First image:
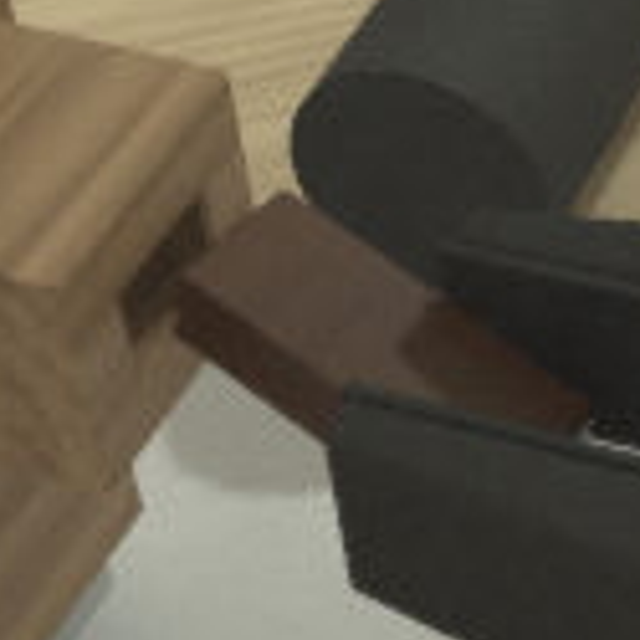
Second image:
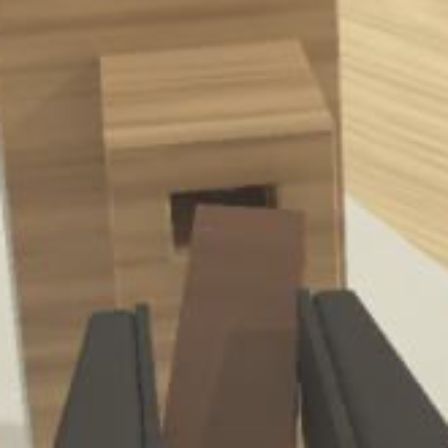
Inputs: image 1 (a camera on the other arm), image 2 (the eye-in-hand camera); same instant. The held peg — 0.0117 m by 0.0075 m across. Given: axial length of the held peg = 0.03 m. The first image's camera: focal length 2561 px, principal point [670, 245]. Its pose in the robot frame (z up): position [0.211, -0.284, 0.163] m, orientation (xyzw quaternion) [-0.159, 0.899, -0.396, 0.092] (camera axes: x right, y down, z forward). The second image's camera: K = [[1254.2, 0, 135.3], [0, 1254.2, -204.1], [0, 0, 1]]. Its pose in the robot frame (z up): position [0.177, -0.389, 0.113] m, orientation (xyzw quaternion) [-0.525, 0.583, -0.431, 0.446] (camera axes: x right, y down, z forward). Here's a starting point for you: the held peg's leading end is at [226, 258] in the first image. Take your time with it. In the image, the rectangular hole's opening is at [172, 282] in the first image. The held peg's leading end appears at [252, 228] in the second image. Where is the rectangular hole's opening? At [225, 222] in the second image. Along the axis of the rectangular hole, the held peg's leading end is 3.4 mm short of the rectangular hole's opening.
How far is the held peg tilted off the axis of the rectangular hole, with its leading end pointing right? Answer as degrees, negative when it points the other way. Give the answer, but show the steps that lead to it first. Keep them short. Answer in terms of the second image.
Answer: Leading end at [252, 228]
20 mm back along its center line: [235, 394]
If it were straight, that would be at [282, 349]
The difference has a component of 56.2 px left
At about 10.6 px/mm, that's 56.2 / 10.6 = 5.3 mm
Its rear end leans asin(5.3 / 20) = 15° that way, so its leading end points right
Answer: 15

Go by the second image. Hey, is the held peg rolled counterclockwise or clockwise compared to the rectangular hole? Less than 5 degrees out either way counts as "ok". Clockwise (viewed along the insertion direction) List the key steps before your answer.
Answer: Across its leading end, its midline runs from [203, 225] to [301, 231]
Matched to the rectangular hole, that would run from [203, 225] to [301, 231]
So it's rolled about 0°
Answer: ok

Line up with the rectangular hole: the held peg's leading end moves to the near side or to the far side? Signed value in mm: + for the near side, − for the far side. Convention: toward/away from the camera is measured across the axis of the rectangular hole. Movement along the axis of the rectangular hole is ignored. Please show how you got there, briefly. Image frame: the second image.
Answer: The second image: leading end at [252, 228], rectangular hole at [225, 222]
The first image: leading end at [226, 258], rectangular hole at [172, 282]
Let g be the gap along the axis, d the offset away from the second image's camera, and s the offset to the right in the second image
s ≈ 2.8 mm
In the second image it looks 1.2 mm out along the axis: 0.54 g + 0.84 d - 0.01 s = 1.2
In the first image it looks 3.4 mm out along the axis: 0.89 g + 0.39 d + 0.25 s = 3.4
Solving: g = 3.3 mm, d = -0.7 mm
Answer: -0.7

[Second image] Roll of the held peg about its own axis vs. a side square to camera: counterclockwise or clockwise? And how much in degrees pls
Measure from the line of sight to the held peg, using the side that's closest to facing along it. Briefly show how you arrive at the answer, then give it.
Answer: Across its leading end, its midline runs from [203, 225] to [301, 231]
Square to the camera, that would run from [203, 221] to [301, 235]
So it's rolled about 6° counterclockwise
Answer: counterclockwise, 6 degrees

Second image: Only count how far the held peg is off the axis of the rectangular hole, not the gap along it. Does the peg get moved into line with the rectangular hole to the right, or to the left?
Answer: left

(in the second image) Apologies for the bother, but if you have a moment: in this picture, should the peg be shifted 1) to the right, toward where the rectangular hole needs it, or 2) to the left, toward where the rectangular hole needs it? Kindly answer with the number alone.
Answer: 2

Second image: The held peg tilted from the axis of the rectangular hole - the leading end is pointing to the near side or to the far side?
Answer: near side

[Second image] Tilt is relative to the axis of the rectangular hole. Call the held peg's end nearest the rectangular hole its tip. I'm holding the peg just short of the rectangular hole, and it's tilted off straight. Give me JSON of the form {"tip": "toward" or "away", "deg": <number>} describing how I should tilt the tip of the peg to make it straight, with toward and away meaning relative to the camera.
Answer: {"tip": "away", "deg": 14}

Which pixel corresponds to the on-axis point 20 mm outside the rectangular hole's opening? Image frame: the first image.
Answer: [412, 342]

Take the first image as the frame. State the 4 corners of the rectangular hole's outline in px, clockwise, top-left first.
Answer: [202, 194], [218, 269], [141, 371], [122, 296]

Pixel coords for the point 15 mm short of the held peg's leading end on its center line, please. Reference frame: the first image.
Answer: [380, 369]

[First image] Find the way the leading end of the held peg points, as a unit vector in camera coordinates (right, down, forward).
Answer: [-0.80, -0.54, 0.25]

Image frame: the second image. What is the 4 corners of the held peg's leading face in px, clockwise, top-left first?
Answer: [201, 204], [300, 210], [301, 252], [205, 245]

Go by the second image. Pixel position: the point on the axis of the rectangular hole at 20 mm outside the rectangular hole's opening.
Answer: [250, 339]

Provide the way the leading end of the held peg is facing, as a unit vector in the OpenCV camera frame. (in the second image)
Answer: [0.16, -0.49, 0.85]

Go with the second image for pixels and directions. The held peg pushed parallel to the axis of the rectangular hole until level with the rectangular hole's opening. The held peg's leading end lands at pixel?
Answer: [247, 211]

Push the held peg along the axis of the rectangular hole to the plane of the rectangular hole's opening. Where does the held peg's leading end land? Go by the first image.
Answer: [186, 248]
